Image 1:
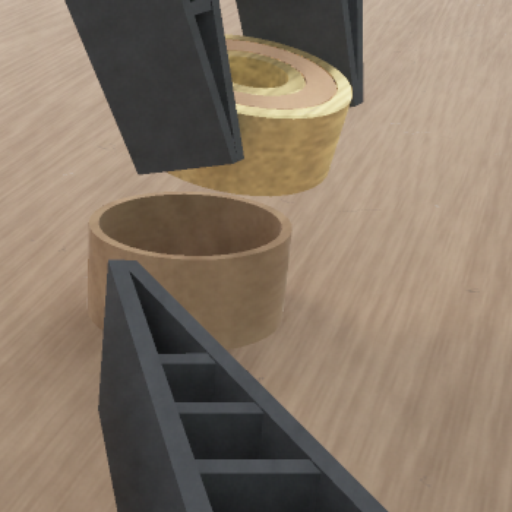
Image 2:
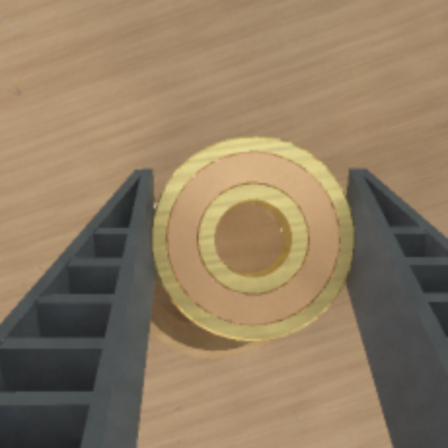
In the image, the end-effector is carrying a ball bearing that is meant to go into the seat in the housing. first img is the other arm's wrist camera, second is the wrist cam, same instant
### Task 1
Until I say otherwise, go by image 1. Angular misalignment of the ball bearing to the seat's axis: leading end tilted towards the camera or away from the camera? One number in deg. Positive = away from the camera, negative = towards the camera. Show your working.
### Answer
If it were straight, the ball bearing would be seen about 74° from end-on
It's seen about 66° from end-on
Its tail end leans 74 - 66 = 8° towards the camera, so its leading end points away from the camera
Answer: 8

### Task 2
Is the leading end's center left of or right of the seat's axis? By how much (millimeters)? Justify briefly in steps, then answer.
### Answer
Leading end at (230, 148), seat at (189, 222)
Gap along the axis ≈ 15.7 mm
Pushed straight in, it lands at (222, 247)
Its miss has a component of 35.0 px right
Scale that way ≈ 6.39 px/mm
Offset = 35.0 / 6.39 = 5.5 mm
Answer: Right, 5.5 mm

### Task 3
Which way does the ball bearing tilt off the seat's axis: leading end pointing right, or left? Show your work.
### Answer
Leading end at (230, 148)
10 mm back along its center line: (246, 84)
If it were straight, that would be at (235, 80)
The difference has a component of 11.0 px right
At about 7.12 px/mm, that's 11.0 / 7.12 = 1.5 mm
Its tail end leans asin(1.5 / 10) = 9° that way, so its leading end points left
Answer: Left

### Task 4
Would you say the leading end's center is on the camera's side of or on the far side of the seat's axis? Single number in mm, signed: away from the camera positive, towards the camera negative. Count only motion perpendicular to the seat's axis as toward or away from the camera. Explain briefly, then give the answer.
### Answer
Image 1: leading end at (230, 148), seat at (189, 222)
Image 2: leading end at (248, 238), seat at (214, 275)
Let g be the gap along the axis, d the offset away from image 1's camera, and s the offset to the right in image 1
s ≈ 5.5 mm
In image 1 it looks 11.2 mm out along the axis: 0.94 g + 0.34 d - 0.01 s = 11.2
In image 2 it looks 4.7 mm across the axis (right is positive): -0.77 d - 0.63 s = 4.7
Solving: g = 15.8 mm, d = -10.6 mm
Answer: -10.6
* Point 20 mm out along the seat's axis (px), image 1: (196, 100)
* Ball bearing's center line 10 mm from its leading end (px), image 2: (252, 238)
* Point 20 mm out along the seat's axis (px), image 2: (210, 309)
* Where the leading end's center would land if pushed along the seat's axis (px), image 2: (247, 219)
